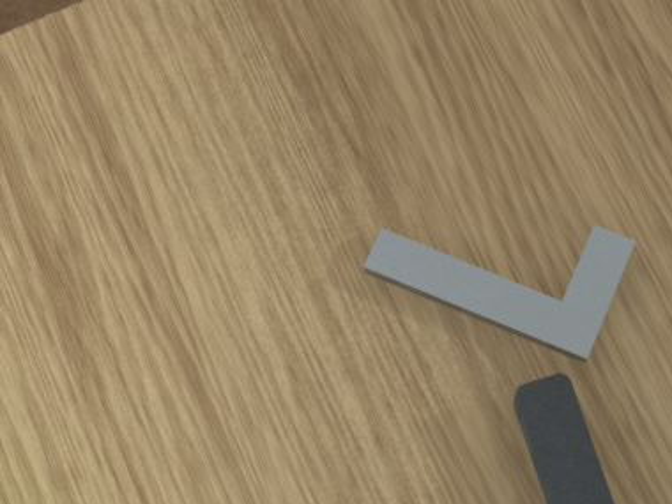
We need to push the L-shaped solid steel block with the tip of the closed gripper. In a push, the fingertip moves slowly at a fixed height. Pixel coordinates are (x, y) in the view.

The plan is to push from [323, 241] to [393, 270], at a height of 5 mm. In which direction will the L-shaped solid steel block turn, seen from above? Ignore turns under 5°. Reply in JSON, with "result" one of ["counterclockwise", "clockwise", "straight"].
{"result": "straight"}
